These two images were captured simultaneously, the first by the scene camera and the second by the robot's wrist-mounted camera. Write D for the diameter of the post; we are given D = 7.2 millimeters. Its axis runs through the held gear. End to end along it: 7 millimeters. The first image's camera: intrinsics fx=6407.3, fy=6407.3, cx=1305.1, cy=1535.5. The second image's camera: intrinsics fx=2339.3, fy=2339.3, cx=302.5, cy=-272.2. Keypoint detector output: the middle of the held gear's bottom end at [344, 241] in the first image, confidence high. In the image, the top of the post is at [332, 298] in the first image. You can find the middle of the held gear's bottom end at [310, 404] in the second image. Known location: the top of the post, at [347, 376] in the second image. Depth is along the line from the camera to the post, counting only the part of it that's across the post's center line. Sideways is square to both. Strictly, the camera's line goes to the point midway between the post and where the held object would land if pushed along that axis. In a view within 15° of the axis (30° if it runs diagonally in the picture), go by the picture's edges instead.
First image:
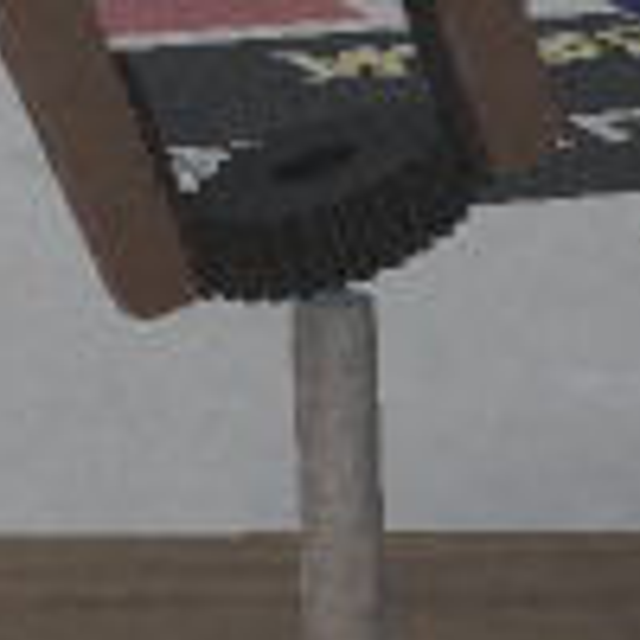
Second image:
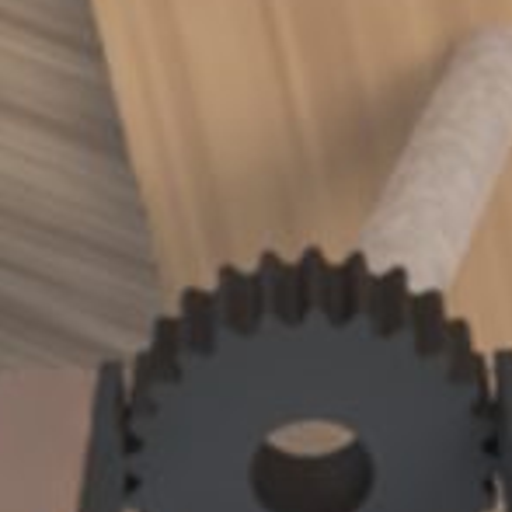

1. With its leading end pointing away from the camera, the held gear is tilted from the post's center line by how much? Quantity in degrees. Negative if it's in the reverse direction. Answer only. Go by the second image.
10
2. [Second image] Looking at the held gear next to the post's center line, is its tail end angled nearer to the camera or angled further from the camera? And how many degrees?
10° nearer
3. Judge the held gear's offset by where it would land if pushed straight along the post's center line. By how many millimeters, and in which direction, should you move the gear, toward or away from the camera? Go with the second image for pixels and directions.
0.9 mm away from the camera
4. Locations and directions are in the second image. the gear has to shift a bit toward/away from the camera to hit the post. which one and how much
away, 0.9 mm
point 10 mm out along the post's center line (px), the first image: [327, 181]
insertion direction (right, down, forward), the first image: [-0.02, 0.91, 0.41]
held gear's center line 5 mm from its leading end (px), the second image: [311, 452]
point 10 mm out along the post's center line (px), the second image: [300, 472]
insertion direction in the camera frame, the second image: [0.31, -0.36, 0.88]
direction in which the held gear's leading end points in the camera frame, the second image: [-0.02, -0.33, 0.95]
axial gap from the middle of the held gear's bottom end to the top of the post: 5.2 mm
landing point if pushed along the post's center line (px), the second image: [333, 357]
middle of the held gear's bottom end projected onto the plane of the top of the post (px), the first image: [346, 301]
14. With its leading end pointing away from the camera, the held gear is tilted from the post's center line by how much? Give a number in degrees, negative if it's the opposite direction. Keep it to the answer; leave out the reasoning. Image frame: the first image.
7
